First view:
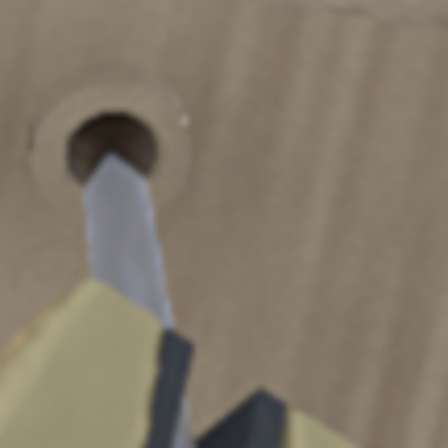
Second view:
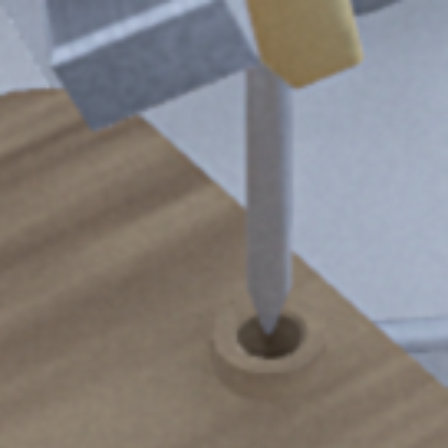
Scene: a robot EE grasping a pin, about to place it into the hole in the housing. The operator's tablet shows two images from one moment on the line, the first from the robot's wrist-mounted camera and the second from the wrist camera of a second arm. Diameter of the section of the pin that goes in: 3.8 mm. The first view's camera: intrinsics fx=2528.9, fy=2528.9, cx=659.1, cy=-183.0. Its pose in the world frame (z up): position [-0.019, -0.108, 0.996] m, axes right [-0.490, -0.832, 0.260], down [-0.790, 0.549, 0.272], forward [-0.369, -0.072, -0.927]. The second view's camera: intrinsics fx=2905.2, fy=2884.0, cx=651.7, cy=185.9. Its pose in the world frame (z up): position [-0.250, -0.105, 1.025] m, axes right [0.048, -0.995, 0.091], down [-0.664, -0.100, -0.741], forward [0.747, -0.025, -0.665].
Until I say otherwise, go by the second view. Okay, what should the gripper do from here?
It's lined up and straight, so slide it straight in.
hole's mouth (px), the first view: x=112, y=156
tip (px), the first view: x=110, y=158
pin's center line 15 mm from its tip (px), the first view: x=126, y=265
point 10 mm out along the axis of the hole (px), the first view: x=122, y=224
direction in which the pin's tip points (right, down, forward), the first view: [-0.26, -0.27, 0.93]
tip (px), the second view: x=268, y=331
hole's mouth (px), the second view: x=269, y=332
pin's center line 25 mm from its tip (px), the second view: x=269, y=109
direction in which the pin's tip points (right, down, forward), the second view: [-0.09, 0.74, 0.66]
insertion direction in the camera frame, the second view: [-0.09, 0.74, 0.66]
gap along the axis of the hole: 0.2 mm
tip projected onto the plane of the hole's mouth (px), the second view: x=268, y=333
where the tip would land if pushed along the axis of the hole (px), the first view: x=110, y=157
